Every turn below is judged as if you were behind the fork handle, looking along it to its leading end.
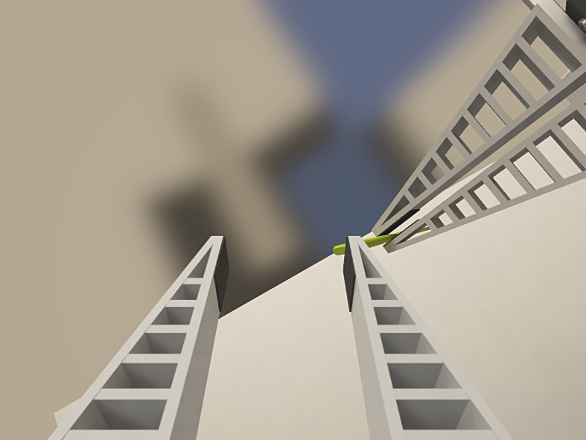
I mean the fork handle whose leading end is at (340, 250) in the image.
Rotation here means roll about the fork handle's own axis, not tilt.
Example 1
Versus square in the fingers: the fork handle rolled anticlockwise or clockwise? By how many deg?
27° anticlockwise
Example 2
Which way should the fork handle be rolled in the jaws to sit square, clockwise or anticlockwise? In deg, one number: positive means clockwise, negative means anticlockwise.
+27
